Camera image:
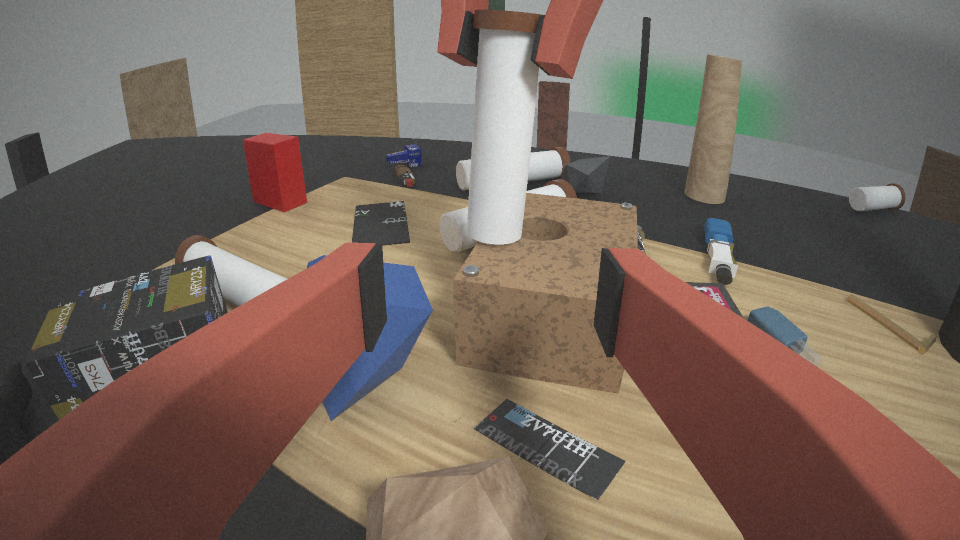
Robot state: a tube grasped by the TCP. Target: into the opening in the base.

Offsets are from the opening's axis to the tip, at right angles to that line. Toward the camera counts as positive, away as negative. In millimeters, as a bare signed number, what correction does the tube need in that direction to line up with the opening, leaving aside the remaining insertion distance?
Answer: -12

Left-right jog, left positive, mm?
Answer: -20 mm

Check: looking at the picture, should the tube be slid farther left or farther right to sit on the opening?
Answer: Farther right

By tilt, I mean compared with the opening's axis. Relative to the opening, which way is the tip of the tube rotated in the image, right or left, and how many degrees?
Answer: Left, 4 degrees
